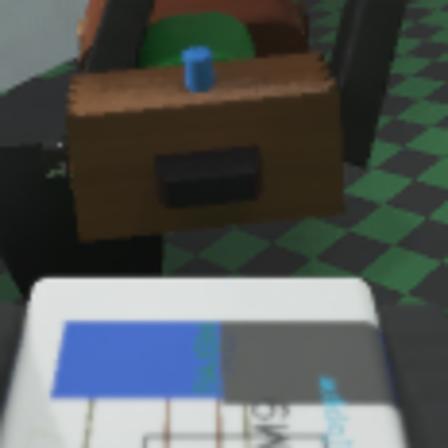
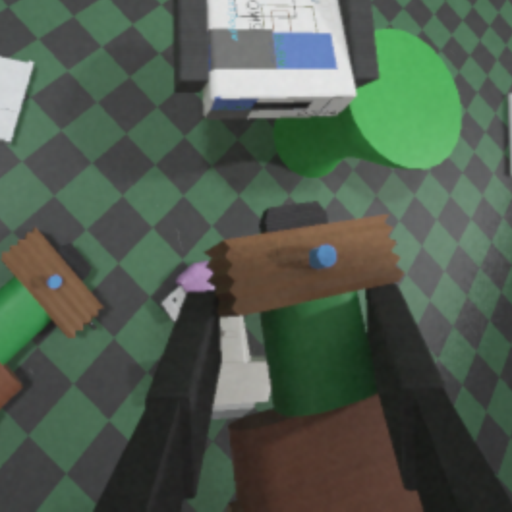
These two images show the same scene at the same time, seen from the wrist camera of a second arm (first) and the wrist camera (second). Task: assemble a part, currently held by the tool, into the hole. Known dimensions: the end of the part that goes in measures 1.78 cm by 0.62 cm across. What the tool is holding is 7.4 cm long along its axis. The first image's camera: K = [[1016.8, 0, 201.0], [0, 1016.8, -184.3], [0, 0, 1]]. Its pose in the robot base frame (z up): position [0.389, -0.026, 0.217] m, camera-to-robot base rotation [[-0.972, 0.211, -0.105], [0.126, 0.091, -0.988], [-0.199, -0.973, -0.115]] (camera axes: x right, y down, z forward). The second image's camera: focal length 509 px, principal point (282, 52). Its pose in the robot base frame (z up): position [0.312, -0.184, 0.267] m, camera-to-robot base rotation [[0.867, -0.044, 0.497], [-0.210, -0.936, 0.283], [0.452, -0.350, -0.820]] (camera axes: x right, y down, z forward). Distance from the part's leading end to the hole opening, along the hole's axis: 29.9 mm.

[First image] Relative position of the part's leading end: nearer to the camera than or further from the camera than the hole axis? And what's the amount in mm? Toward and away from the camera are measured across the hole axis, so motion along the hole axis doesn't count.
1.5 mm nearer

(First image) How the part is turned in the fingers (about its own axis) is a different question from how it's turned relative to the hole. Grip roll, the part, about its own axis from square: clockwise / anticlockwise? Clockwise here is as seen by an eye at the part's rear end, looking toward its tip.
Clockwise

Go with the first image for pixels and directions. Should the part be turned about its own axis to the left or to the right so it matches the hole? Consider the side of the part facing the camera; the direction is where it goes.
Right

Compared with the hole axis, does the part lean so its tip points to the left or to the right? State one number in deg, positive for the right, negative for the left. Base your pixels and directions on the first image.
4

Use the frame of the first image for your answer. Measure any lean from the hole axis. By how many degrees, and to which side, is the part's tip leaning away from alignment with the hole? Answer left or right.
4 degrees, right
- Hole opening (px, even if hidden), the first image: (201, 327)
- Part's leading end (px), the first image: (211, 191)
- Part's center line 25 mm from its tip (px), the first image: (201, 114)
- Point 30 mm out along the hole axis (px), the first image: (201, 199)
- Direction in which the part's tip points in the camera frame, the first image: [0.06, 0.21, -0.97]
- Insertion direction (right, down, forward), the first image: [0.00, 0.21, -0.98]
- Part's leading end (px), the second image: (290, 205)
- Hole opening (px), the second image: (281, 106)
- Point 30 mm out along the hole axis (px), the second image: (294, 206)
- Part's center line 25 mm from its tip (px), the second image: (308, 304)
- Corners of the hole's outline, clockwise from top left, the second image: (254, 102), (313, 101), (306, 109), (249, 110)
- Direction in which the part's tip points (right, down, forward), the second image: [-0.18, -0.89, 0.41]
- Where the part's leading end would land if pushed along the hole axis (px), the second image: (277, 104)
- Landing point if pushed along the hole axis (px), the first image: (213, 318)
